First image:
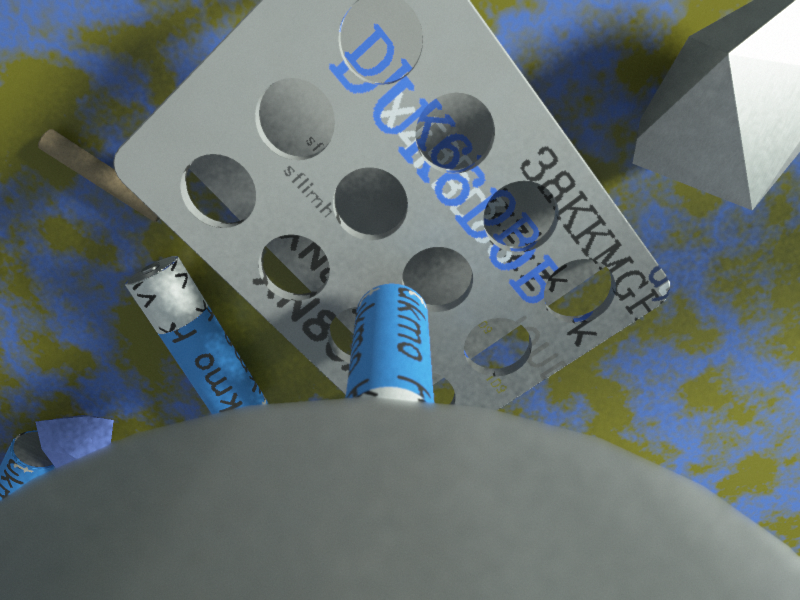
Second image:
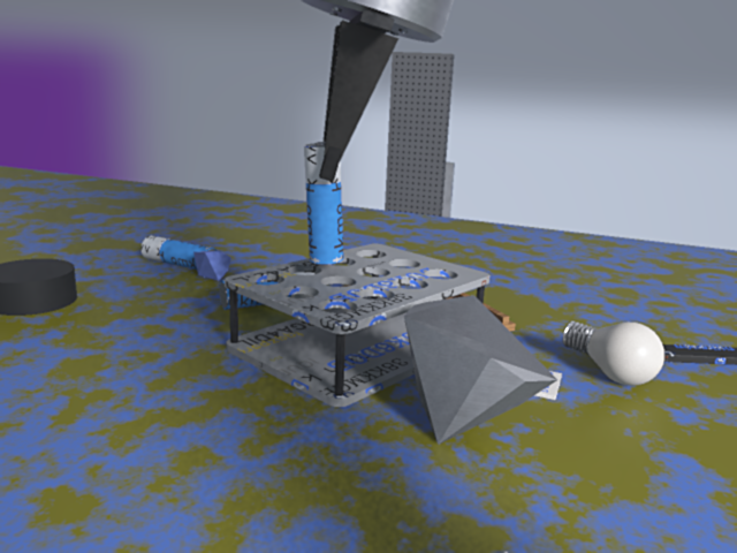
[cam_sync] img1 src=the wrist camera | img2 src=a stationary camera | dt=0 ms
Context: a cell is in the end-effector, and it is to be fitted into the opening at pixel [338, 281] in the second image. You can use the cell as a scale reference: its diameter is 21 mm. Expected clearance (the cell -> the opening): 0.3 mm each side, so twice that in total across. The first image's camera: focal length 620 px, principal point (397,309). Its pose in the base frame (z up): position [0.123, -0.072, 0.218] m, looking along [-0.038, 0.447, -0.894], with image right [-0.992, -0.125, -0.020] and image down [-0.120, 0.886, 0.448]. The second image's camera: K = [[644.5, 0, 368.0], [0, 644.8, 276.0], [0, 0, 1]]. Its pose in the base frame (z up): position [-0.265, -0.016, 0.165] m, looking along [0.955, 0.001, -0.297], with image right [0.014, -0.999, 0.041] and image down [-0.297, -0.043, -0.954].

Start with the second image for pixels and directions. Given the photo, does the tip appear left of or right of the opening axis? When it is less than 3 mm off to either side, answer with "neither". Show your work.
Tip at (326,259), opening at (338,281)
Gap along the axis ≈ 9.8 mm
Pushed straight in, it lands at (326,274)
Its miss has a component of 12.5 px left
Scale that way ≈ 1.63 px/mm
Offset = 12.5 / 1.63 = 7.7 mm
So: Left
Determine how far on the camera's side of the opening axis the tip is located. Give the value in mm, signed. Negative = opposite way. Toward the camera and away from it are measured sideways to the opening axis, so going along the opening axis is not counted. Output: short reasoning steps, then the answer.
The second image: tip at (326,259), opening at (338,281)
The first image: tip at (391,314), opening at (437,280)
Let g be the gap along the axis, d the offset away from the second image's camera, and s the offset to the right in the second image
s ≈ -7.7 mm
In the second image it looks 13.3 mm out along the axis: 0.95 g + 0.31 d = 13.3
In the first image it looks -14.2 mm across the axis (right is positive): -0.98 d + 0.18 s = -14.2
Solving: g = 9.7 mm, d = 13.1 mm
So: -13.1
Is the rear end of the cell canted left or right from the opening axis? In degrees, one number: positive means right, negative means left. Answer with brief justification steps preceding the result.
Tip at (326,259)
50 mm back along its center line: (323,178)
If it were straight, that would be at (328,178)
The difference has a component of 5.2 px left
At about 1.69 px/mm, that's 5.2 / 1.69 = 3.1 mm
Its rear end leans asin(3.1 / 50) = 4° that way, so its tip points right
So: -4
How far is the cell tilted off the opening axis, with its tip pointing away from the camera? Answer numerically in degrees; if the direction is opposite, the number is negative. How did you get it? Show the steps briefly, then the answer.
If it were straight, the cell would be seen about 74° from end-on
It's seen about 73° from end-on
Its rear end leans 74 - 73 = 1° towards the camera, so its tip points away from the camera
So: 1
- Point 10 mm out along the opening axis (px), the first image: (438,294)
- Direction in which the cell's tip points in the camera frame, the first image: [0.01, -0.50, 0.86]
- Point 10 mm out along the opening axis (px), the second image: (339,265)
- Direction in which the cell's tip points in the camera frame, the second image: [0.02, 0.95, 0.32]
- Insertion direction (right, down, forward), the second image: [-0.04, 0.95, 0.30]
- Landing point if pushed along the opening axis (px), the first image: (392,300)
